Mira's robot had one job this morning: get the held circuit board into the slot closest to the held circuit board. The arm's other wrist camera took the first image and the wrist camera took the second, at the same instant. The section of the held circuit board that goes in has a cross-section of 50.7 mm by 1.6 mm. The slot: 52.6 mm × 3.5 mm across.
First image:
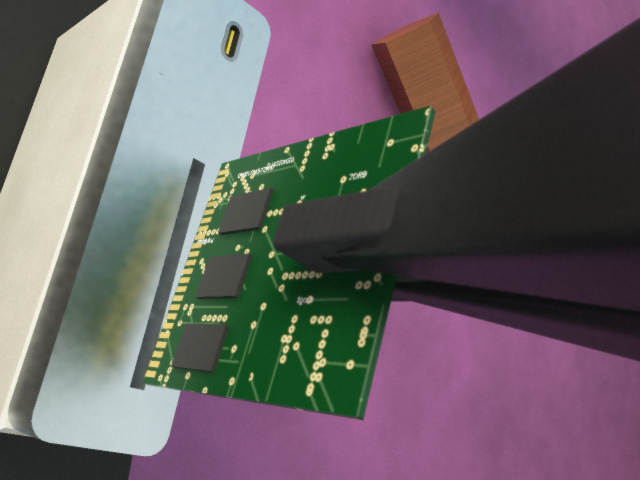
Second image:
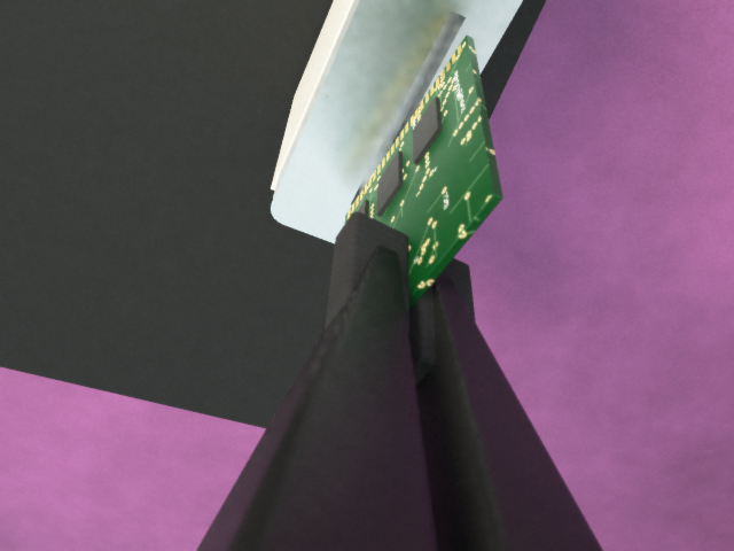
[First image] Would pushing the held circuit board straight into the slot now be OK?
Not yet. Turn the held circuit board 6 deg counterclockwise, as seen from its rear end. Then guide it straight in.

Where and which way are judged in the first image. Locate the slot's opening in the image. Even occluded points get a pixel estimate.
(169, 268)

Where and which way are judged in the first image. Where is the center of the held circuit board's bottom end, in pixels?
(187, 267)

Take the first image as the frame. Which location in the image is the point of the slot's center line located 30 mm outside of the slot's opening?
(255, 261)

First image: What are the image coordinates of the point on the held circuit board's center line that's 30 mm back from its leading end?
(279, 259)

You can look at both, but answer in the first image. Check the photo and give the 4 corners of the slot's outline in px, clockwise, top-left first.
(193, 157), (205, 164), (144, 390), (129, 387)

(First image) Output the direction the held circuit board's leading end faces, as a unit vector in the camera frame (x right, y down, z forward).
[-0.70, 0.08, 0.71]

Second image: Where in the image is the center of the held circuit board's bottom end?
(403, 134)

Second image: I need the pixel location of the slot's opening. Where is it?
(402, 119)

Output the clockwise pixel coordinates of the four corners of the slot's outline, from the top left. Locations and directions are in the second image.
(450, 10), (465, 17), (363, 209), (350, 204)

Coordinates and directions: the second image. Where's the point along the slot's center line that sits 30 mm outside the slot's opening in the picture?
(402, 192)

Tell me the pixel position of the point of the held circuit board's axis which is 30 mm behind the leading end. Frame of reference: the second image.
(403, 212)

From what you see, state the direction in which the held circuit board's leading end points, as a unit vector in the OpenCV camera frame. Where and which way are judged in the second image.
[0.04, -0.64, 0.77]

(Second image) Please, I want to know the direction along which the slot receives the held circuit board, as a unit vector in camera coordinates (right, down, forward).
[0.04, -0.64, 0.77]

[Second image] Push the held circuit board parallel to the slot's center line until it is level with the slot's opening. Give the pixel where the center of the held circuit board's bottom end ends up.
(403, 119)

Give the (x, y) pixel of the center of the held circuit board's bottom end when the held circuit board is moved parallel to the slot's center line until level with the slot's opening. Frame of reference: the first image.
(170, 268)

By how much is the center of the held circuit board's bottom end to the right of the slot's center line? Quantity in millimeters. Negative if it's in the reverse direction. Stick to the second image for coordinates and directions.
0.2
